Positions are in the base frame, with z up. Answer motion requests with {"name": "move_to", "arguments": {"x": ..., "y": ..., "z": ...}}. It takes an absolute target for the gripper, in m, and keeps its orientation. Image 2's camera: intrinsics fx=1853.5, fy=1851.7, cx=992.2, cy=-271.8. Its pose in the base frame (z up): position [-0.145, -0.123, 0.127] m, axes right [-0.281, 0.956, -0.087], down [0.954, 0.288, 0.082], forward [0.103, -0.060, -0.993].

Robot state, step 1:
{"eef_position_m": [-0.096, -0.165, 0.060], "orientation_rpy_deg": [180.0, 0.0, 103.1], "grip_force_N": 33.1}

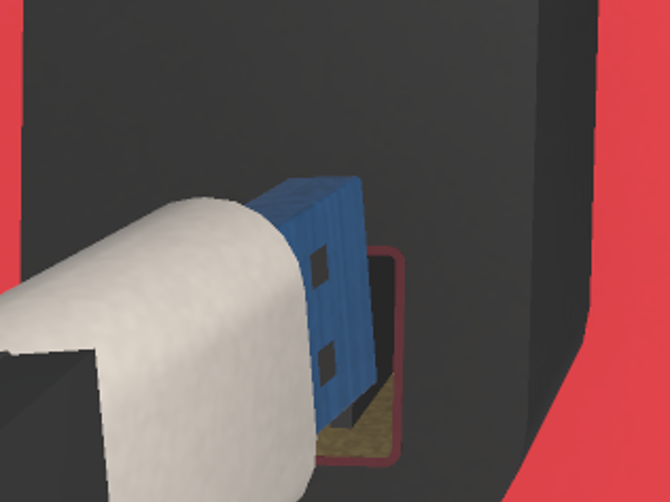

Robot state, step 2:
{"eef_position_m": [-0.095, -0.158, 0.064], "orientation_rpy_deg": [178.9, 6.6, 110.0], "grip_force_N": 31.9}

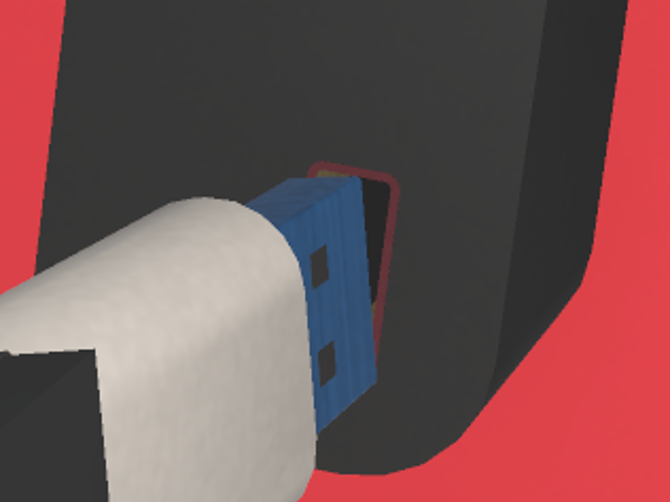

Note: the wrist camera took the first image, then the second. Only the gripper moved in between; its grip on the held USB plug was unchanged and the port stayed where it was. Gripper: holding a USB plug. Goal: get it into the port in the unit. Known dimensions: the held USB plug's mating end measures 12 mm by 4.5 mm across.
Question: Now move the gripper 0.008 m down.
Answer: {"name": "move_to", "arguments": {"x": -0.095, "y": -0.158, "z": 0.056}}

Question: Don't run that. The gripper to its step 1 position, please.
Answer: {"name": "move_to", "arguments": {"x": -0.096, "y": -0.165, "z": 0.060}}
